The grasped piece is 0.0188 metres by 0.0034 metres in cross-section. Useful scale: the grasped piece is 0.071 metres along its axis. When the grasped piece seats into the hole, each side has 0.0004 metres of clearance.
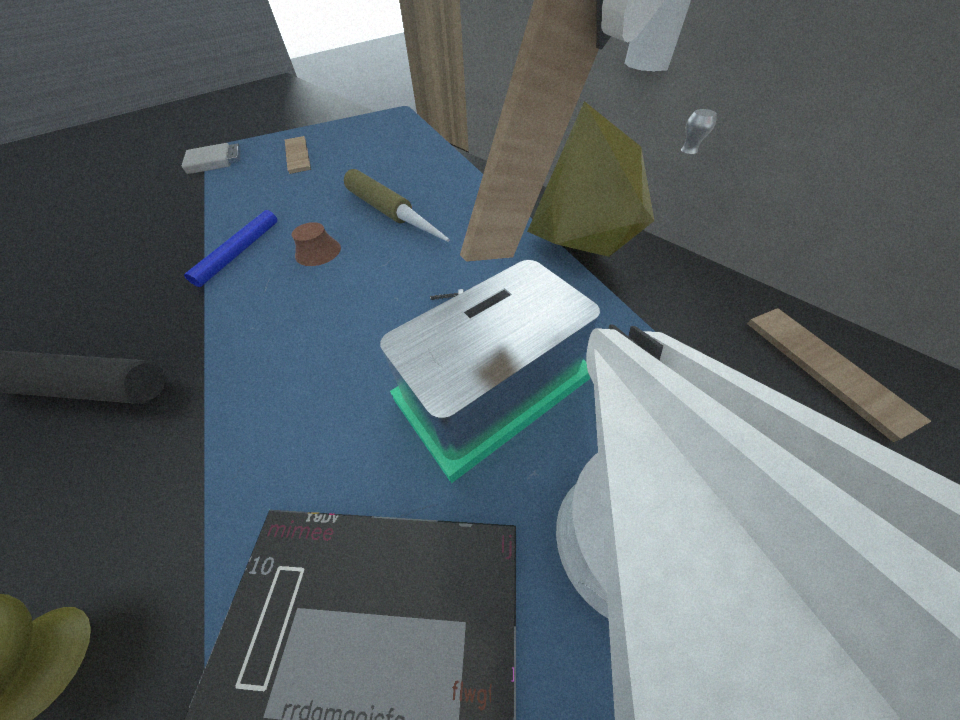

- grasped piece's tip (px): [487, 256]
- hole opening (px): [487, 302]
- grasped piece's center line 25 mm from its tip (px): [518, 169]
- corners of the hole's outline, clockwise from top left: [463, 311], [504, 288], [511, 294], [470, 317]
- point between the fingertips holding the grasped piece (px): [583, 11]
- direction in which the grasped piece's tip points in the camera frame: [-0.30, 0.68, 0.67]
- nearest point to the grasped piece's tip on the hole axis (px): [486, 241]
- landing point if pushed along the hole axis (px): [488, 317]
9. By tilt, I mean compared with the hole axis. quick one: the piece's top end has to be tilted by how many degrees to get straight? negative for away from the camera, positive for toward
+9°
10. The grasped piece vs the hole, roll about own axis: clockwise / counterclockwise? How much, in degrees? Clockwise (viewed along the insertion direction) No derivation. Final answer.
2° clockwise
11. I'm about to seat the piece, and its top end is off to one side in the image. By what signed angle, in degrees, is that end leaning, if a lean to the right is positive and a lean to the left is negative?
20°
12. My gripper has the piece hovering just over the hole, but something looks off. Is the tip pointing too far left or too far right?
Too far left.
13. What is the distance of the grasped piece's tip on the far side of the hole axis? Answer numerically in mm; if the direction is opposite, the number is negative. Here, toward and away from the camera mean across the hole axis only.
-7.6
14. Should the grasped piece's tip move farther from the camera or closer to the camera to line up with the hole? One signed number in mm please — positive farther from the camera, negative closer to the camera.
7.6
